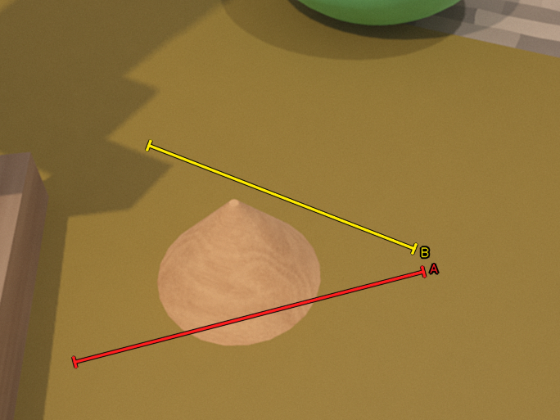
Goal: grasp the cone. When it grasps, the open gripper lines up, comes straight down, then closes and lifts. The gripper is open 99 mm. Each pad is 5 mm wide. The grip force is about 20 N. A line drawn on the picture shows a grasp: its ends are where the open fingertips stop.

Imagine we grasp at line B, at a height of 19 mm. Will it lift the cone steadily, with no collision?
No.
